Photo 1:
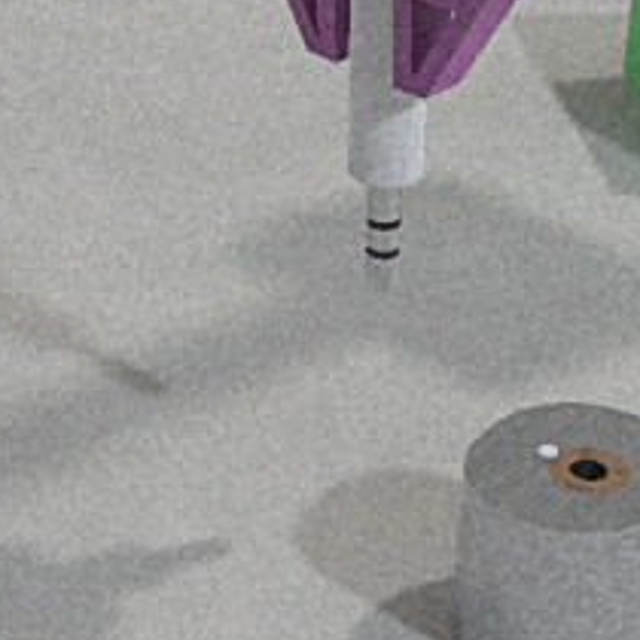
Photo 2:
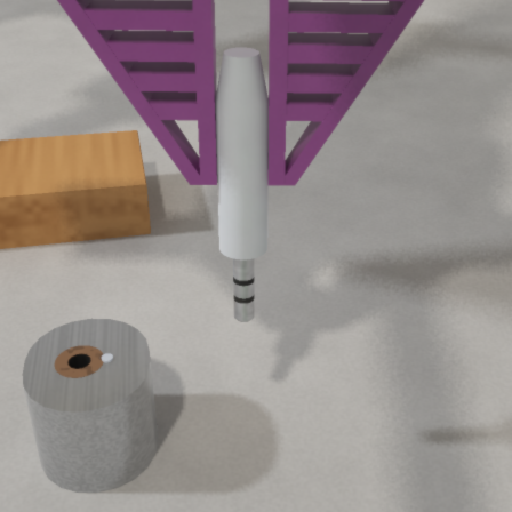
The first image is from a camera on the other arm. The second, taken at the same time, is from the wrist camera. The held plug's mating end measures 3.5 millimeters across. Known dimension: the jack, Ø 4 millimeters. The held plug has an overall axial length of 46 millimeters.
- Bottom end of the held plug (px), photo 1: (382, 285)
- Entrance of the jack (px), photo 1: (588, 470)
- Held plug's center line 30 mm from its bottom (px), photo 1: (388, 27)
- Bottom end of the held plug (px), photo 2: (244, 318)
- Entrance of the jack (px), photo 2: (79, 361)
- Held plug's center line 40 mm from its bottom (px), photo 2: (242, 92)
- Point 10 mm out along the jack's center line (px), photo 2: (71, 316)
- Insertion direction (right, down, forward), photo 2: [-0.02, 0.83, 0.55]
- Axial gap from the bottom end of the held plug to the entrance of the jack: 9 mm
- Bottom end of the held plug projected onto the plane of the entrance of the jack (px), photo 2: (244, 359)
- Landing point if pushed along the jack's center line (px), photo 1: (377, 361)
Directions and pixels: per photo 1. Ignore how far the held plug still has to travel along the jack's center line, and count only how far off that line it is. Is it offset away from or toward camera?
Away
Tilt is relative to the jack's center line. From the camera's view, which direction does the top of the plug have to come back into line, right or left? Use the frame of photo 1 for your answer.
Right
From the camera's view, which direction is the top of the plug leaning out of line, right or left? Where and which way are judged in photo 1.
Left
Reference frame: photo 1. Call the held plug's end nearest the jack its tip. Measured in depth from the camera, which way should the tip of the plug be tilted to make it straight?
Toward the camera
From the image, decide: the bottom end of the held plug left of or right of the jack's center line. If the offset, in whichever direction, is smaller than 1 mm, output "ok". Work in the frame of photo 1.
Left
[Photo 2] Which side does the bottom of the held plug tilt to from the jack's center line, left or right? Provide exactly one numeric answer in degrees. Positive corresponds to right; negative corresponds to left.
-1
